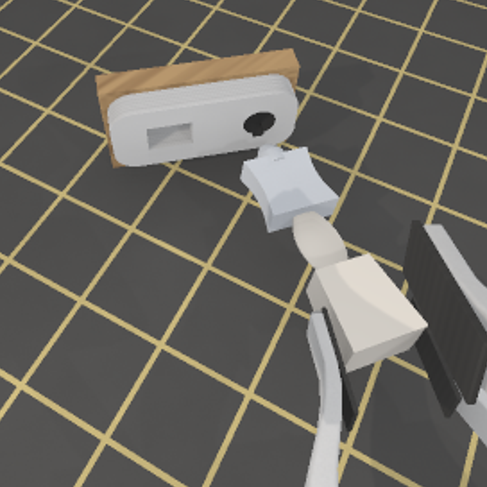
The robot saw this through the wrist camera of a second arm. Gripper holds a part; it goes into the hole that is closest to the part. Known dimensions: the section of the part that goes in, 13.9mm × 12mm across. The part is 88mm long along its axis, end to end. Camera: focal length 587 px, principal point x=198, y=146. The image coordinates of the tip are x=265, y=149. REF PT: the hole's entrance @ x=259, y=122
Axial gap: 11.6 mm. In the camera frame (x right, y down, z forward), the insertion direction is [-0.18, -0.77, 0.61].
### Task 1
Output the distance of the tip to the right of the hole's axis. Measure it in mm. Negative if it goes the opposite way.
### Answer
-1.0

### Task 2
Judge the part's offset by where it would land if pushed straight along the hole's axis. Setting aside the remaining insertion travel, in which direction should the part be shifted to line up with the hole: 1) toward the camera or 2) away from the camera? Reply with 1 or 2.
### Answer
1

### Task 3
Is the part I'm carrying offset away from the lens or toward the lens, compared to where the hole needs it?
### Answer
It's offset away from the lens.

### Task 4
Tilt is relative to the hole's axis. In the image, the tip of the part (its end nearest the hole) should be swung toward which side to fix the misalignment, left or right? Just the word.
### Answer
right

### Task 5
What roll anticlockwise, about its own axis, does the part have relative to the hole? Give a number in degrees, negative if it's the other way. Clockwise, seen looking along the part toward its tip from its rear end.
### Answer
-6

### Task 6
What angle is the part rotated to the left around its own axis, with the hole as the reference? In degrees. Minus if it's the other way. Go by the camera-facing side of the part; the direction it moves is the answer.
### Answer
-6

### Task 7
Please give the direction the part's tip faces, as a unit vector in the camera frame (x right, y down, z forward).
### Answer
[-0.35, -0.72, 0.61]

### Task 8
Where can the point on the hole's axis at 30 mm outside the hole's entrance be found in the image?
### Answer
x=278, y=181

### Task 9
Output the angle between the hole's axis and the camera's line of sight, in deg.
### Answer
52

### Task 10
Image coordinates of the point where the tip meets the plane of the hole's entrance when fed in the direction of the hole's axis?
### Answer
x=258, y=127

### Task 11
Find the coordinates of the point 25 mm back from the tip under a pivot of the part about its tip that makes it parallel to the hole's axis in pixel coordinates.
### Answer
x=282, y=200

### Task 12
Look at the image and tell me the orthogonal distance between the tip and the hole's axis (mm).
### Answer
3.1
